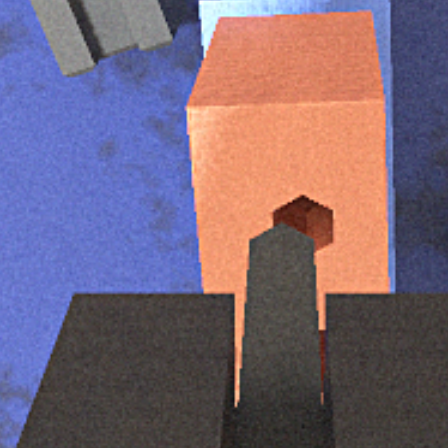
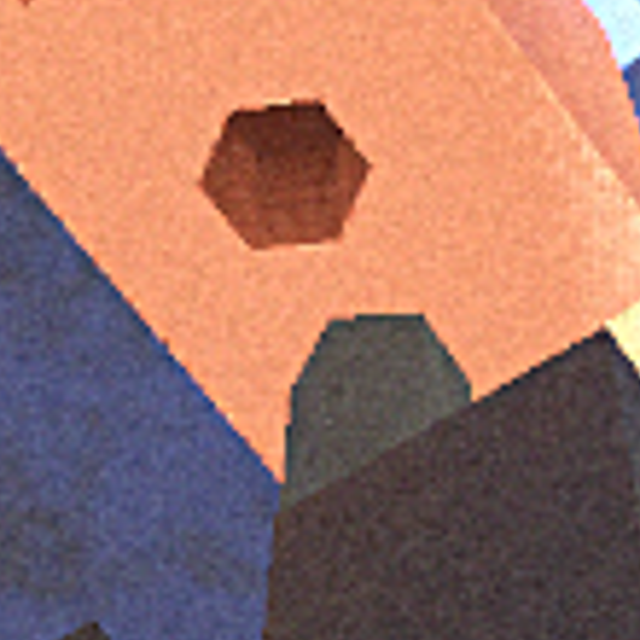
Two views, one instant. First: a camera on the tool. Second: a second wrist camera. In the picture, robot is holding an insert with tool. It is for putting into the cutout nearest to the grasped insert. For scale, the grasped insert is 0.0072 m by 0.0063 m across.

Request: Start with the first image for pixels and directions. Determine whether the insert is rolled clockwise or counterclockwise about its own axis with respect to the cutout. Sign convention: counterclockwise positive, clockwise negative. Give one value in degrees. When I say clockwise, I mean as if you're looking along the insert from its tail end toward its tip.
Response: -3

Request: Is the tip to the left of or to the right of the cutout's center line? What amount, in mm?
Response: Left, 2.0 mm

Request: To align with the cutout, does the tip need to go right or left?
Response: Right

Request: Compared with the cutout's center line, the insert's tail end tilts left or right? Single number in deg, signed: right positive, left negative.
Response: 2

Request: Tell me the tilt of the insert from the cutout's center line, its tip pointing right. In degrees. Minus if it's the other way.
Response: -2

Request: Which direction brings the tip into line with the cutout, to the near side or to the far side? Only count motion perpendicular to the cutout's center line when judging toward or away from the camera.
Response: Far side

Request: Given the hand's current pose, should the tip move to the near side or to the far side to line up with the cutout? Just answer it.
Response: Far side

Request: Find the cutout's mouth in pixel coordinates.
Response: [303, 227]

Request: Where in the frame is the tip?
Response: [282, 254]

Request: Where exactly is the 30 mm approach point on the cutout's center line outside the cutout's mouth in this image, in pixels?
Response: [295, 384]

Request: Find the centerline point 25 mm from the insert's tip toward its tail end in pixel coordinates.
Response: [280, 410]

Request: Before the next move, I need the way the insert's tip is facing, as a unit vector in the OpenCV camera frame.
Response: [0.00, -0.36, 0.93]

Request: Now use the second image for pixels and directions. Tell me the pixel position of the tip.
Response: [380, 382]

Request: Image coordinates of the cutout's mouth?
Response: [284, 177]

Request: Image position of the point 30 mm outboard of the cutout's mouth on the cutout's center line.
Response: [269, 492]

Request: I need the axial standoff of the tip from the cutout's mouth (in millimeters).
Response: 15.3 mm

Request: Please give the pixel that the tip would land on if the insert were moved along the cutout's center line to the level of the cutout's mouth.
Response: [374, 237]

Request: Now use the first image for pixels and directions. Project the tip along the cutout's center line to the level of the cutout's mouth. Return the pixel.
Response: [287, 189]

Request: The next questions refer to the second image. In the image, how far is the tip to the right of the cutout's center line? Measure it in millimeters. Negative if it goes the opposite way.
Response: 4.1
